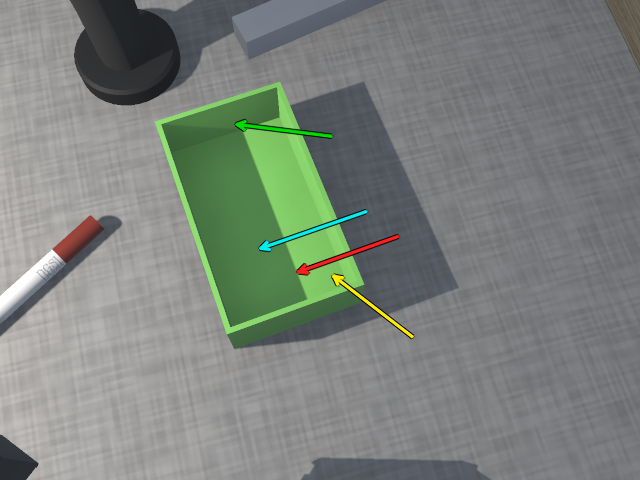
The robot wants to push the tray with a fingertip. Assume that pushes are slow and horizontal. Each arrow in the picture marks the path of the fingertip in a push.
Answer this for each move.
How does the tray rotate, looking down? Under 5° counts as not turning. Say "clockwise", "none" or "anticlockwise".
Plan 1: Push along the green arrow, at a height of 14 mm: anticlockwise
